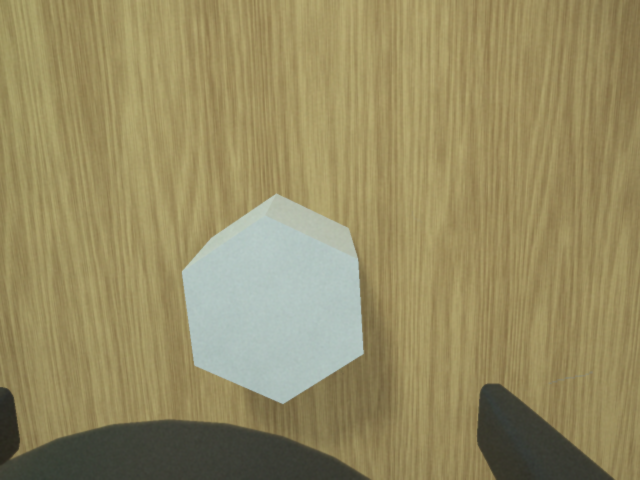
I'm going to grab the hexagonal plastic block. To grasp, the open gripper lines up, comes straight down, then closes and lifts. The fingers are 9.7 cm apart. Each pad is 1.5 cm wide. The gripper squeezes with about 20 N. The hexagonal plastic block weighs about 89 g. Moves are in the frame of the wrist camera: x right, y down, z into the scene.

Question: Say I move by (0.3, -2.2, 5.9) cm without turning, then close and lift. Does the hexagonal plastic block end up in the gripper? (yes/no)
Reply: yes

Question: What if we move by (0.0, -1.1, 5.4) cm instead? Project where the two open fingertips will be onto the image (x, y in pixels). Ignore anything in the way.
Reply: (115, 324) and (427, 321)
